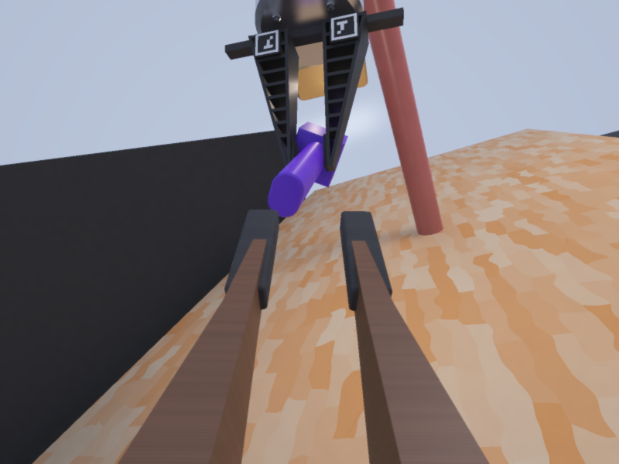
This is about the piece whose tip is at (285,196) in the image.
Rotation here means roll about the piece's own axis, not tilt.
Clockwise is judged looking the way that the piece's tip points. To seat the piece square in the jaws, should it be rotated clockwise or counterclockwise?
clockwise

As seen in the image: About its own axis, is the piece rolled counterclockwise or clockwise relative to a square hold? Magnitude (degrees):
26 degrees clockwise

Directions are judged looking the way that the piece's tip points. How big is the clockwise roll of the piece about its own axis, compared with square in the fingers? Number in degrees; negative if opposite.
-26

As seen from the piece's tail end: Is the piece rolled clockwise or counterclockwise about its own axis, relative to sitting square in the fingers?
counterclockwise
